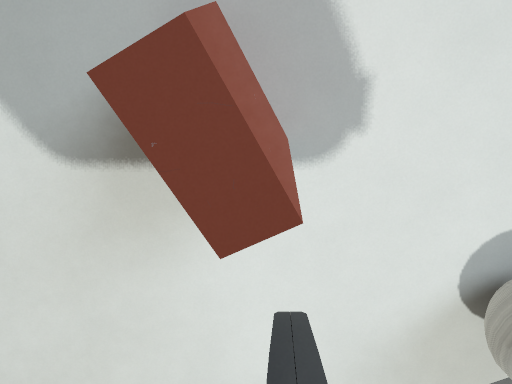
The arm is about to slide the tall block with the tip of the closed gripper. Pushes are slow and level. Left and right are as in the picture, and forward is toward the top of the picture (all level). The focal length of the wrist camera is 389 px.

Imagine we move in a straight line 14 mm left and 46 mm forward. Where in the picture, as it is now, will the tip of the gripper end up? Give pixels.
[246, 202]

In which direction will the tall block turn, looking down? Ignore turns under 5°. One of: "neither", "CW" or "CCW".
neither

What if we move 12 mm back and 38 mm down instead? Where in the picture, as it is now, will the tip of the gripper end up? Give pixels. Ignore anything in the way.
[282, 274]

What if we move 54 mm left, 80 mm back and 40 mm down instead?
[178, 370]

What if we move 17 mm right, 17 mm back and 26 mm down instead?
[322, 300]

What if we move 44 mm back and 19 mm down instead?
[282, 359]

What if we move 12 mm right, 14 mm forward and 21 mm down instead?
[318, 251]

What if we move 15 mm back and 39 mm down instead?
[282, 277]
